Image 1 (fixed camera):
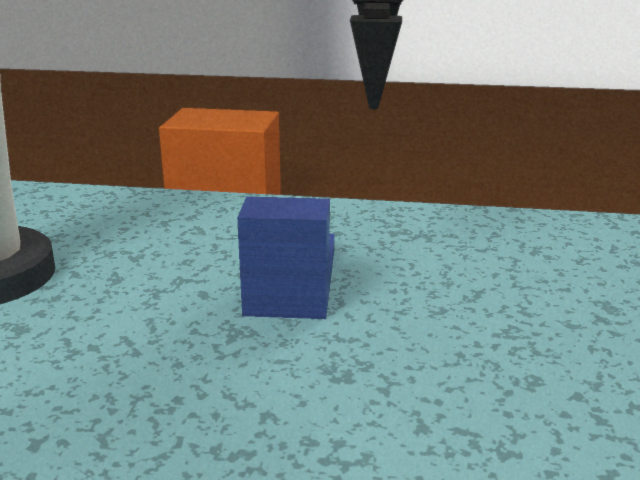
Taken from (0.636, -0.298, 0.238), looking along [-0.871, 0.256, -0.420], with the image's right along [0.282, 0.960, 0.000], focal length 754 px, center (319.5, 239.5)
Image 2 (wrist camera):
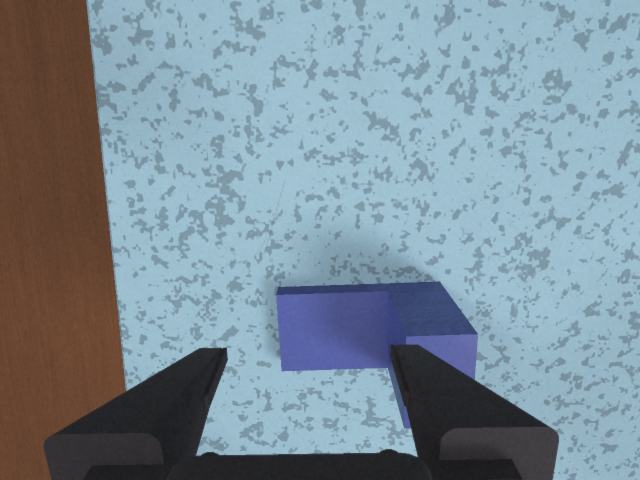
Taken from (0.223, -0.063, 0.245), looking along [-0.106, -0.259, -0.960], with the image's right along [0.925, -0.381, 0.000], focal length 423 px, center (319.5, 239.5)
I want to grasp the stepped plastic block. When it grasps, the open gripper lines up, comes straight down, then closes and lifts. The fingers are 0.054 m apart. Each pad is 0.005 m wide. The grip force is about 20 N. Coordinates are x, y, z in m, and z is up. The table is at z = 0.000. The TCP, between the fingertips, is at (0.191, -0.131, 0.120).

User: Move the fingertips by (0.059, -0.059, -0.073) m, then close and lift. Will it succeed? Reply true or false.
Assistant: false

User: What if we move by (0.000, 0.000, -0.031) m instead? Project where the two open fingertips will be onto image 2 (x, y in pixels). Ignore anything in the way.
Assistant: (243, 312) and (377, 310)

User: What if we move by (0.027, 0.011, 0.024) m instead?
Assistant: (282, 334) and (488, 331)

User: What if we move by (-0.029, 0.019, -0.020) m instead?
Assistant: (144, 309) and (289, 306)

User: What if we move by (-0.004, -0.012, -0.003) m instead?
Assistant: (234, 380) and (390, 378)

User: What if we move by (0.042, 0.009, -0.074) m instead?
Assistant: (329, 227) and (440, 225)

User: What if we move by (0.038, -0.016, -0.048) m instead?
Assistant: (345, 296) and (467, 294)

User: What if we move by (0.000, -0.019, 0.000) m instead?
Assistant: (251, 398) and (408, 395)

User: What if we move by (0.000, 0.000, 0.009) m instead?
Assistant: (221, 369) and (394, 366)
